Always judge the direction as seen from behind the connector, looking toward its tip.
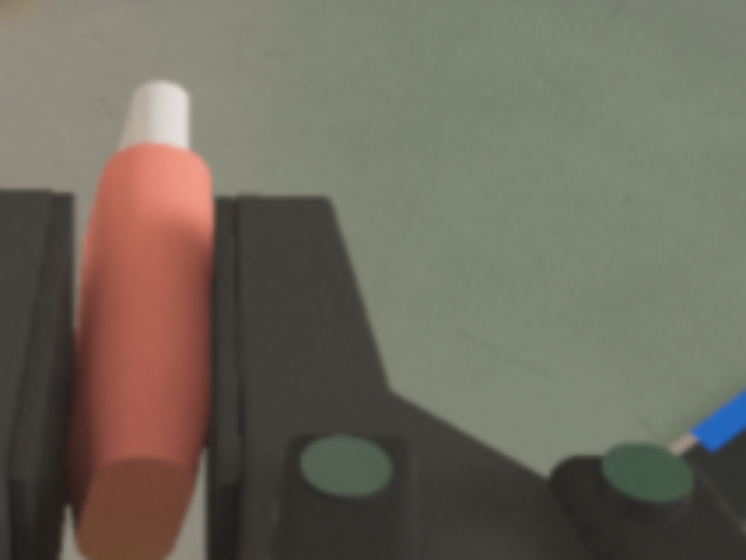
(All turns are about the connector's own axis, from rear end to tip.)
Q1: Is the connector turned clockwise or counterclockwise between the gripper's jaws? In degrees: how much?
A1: 11° clockwise
